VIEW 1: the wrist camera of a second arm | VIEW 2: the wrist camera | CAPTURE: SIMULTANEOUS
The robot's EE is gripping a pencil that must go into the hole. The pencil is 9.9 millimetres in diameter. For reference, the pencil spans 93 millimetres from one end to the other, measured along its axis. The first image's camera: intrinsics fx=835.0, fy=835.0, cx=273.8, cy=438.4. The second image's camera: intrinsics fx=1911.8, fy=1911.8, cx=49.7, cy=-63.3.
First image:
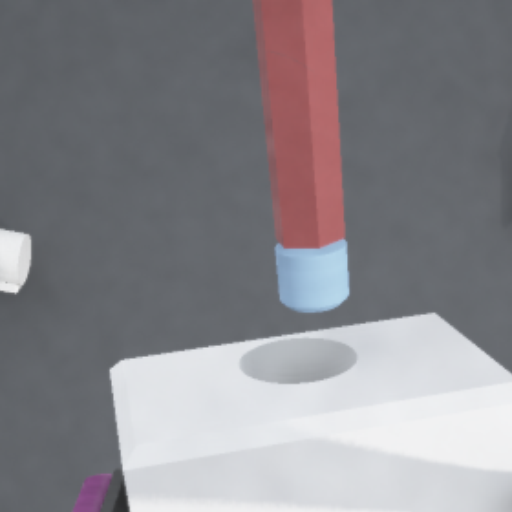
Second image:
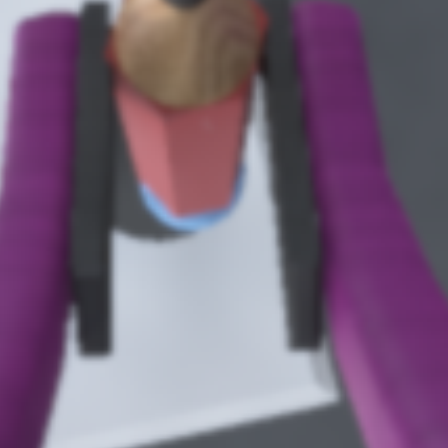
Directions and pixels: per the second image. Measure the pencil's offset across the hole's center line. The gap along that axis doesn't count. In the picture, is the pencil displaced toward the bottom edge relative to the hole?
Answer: Yes

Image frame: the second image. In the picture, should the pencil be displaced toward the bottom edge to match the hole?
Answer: No

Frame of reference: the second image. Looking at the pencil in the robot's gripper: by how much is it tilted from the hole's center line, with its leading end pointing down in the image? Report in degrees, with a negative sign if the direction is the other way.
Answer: 1.3

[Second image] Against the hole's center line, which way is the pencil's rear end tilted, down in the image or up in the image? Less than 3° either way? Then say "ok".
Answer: ok

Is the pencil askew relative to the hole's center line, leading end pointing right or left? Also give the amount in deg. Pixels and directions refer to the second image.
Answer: 2.5° right

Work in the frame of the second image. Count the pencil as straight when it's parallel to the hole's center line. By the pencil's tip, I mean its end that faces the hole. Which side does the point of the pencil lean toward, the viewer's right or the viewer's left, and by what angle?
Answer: The viewer's right, 2.5°
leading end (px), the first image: [314, 301]
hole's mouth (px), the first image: [297, 359]
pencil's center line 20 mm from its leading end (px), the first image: [303, 158]
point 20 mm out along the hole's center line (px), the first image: [288, 219]
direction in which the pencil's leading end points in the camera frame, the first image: [0.10, 0.86, 0.50]
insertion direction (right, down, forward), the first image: [0.07, 0.88, 0.46]
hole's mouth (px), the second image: [155, 155]
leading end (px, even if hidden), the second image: [192, 178]
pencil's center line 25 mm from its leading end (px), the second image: [191, 144]
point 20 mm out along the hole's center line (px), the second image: [160, 132]
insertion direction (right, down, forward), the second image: [0.03, 0.22, 0.98]
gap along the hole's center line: 7.3 mm
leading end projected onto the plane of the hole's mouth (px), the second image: [189, 185]
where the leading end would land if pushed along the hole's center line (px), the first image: [317, 349]
